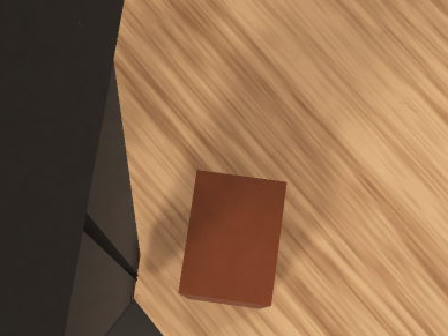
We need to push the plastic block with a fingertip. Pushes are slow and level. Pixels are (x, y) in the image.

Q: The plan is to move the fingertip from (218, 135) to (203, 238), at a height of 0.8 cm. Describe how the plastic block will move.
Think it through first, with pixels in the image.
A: In the image, it goes mostly down.
The center of mass is at (231, 247). Projected to the push's height, it's at (230, 252).
The push's line passes left of the center of mass.
Pushing down, left of the center of mass, turns it counterclockwise.
Answer: It slides, and turns counterclockwise by about 25° (seen from above).
